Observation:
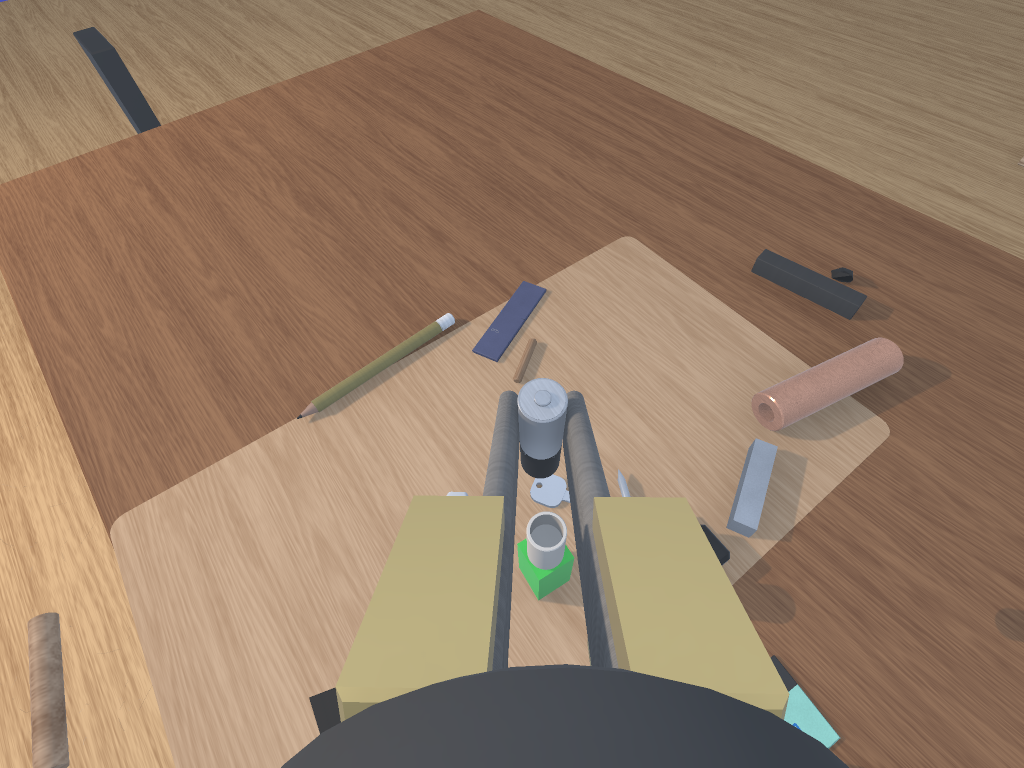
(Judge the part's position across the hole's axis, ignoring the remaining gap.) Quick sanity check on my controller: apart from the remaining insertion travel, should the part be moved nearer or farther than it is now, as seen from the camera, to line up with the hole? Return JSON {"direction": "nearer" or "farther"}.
{"direction": "nearer"}
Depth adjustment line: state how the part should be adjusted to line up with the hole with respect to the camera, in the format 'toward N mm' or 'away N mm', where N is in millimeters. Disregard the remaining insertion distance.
toward 4.9 mm
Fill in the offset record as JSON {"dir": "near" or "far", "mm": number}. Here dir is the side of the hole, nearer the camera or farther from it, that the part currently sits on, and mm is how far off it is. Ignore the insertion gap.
{"dir": "far", "mm": 4.9}
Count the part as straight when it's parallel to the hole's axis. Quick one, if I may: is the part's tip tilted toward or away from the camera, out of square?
Away
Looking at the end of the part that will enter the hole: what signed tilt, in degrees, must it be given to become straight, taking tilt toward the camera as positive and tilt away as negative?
6°
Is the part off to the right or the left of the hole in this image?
The left
